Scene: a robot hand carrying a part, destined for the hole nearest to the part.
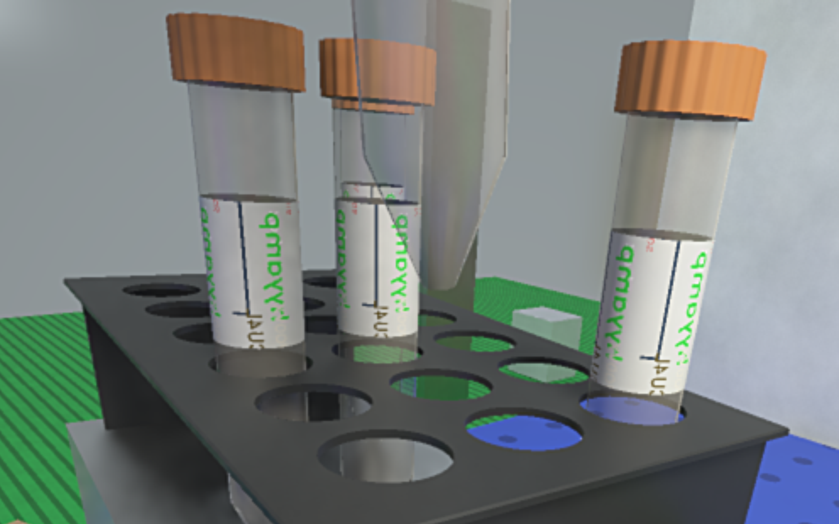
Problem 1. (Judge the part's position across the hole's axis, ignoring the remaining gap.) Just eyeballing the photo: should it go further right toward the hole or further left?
It should go further left.
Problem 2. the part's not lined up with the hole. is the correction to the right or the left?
to the left
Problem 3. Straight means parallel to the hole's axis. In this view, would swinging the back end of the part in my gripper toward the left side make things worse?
Yes
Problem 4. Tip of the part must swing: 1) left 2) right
1
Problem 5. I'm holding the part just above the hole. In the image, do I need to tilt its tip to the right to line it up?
No
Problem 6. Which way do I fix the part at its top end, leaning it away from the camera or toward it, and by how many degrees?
Away from the camera, 5.0°
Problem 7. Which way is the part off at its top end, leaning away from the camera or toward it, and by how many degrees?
Toward the camera, 5.0°
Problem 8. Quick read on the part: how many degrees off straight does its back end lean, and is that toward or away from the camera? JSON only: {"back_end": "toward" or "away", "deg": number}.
{"back_end": "toward", "deg": 5.0}
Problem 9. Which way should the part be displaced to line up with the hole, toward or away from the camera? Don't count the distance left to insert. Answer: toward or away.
away
